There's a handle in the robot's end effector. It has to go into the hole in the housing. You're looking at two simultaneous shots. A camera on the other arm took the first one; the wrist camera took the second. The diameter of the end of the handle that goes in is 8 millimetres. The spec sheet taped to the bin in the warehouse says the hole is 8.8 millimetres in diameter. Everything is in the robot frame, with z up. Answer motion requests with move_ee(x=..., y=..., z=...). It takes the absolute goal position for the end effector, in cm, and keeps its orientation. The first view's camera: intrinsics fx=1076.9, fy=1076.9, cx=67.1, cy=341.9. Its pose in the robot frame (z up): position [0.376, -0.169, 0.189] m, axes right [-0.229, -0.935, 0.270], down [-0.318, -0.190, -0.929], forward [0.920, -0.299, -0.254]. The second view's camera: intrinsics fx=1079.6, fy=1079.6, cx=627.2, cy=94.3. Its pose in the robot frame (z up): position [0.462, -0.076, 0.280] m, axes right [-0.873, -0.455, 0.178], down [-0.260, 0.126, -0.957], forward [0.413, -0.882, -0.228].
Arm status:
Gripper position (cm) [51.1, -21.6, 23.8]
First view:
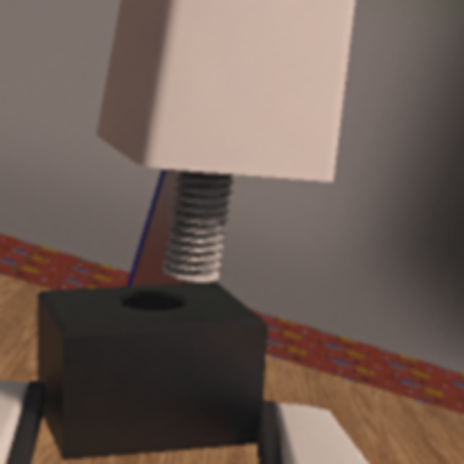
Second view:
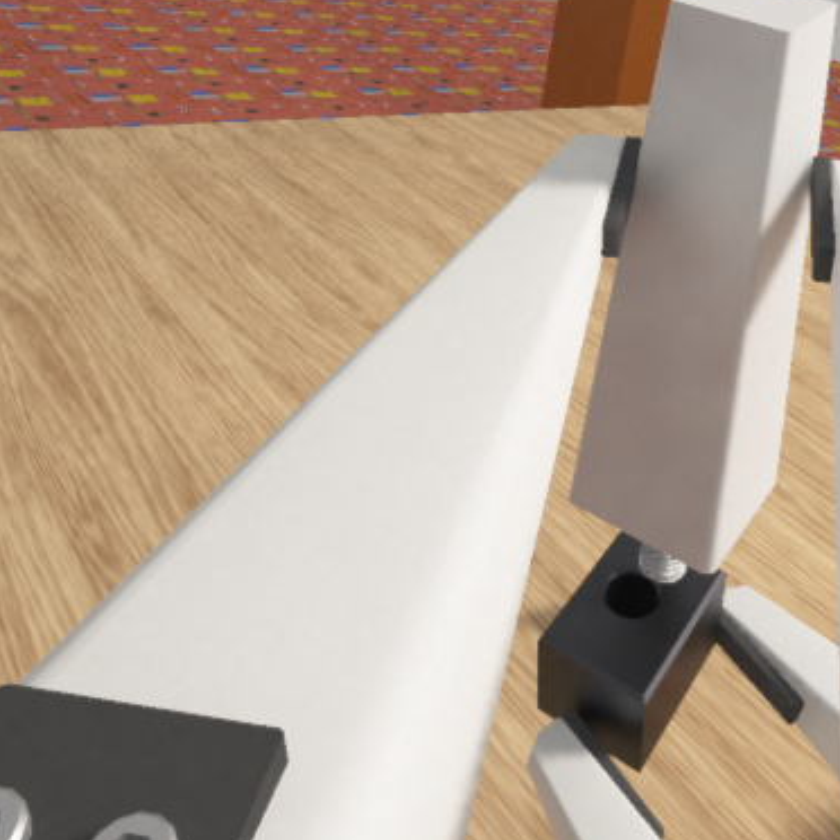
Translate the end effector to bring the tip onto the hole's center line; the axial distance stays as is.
move_ee(x=51.4, y=-21.2, z=23.7)
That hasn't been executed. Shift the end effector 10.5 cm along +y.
move_ee(x=51.1, y=-11.1, z=23.8)
